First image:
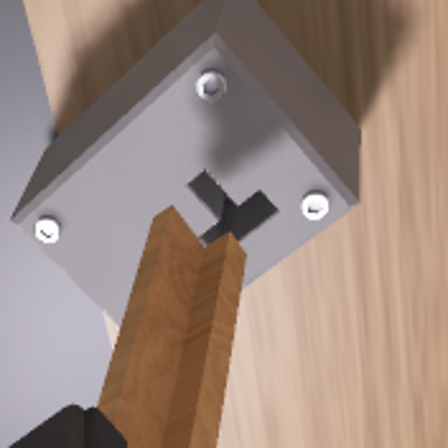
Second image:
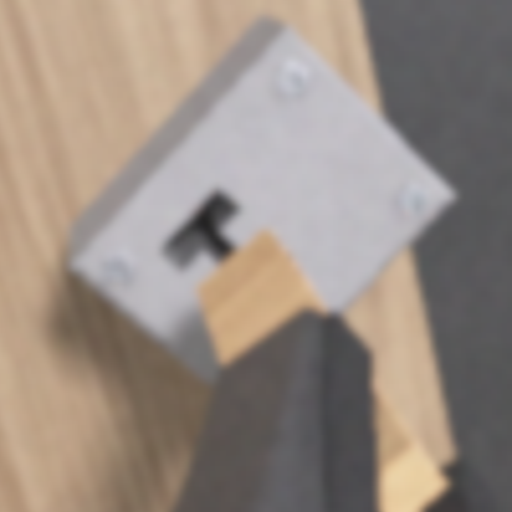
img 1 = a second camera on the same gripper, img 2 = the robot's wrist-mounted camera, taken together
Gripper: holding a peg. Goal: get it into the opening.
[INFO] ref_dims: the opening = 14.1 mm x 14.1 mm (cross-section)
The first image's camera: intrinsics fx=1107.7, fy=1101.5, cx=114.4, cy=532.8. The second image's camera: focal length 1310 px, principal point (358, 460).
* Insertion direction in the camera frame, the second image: [-0.20, -0.37, 0.91]
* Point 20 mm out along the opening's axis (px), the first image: (211, 261)
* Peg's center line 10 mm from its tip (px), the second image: (270, 308)
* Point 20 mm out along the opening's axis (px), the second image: (234, 280)
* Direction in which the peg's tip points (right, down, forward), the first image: [0.16, -0.67, 0.72]
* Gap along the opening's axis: 18.7 mm
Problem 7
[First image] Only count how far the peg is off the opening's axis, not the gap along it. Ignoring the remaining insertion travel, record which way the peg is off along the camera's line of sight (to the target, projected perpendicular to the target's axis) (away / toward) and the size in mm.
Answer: Toward, 1.6 mm
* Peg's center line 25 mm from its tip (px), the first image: (168, 324)
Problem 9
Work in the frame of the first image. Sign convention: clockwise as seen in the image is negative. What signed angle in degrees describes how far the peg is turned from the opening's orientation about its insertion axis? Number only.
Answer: -6
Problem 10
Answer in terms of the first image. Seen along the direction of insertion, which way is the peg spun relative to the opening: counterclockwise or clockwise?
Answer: It's spun clockwise.
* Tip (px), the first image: (188, 243)
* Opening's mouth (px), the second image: (220, 249)
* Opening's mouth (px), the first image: (222, 206)
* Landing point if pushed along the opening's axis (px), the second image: (245, 262)
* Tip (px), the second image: (261, 291)
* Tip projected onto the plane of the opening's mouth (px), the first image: (200, 193)
